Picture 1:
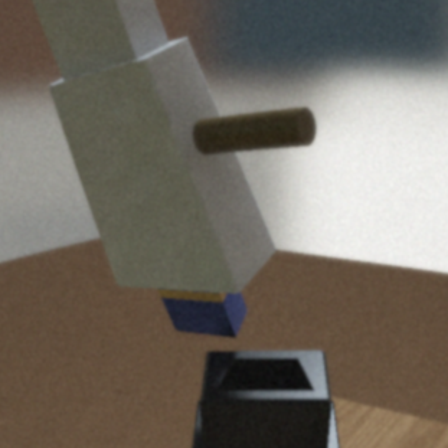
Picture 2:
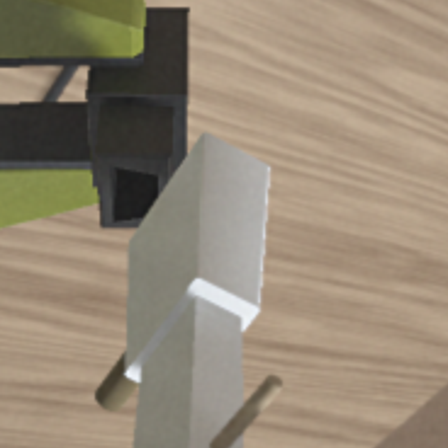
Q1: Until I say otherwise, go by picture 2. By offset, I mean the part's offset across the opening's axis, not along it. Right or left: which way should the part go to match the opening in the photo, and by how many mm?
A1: Left, 7 mm
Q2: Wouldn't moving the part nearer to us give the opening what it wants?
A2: No
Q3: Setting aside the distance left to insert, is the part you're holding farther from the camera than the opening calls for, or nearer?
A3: Nearer
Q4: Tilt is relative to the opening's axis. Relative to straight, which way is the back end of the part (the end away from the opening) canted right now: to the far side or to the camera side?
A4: Camera side
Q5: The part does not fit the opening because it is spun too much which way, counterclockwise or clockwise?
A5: clockwise
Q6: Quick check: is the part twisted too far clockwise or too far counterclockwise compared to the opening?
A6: clockwise
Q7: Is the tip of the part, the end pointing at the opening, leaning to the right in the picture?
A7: Yes
